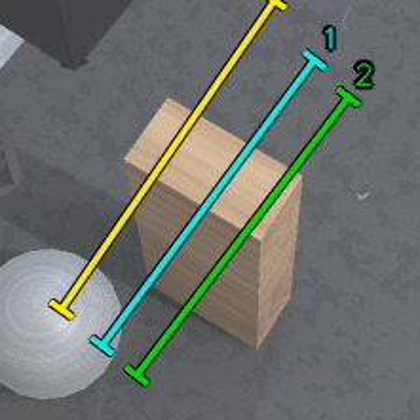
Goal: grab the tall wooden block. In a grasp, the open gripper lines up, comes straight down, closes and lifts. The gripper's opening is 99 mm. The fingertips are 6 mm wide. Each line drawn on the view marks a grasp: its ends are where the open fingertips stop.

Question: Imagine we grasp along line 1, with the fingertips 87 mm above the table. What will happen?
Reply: It's held firmly, and lifts cleanly.
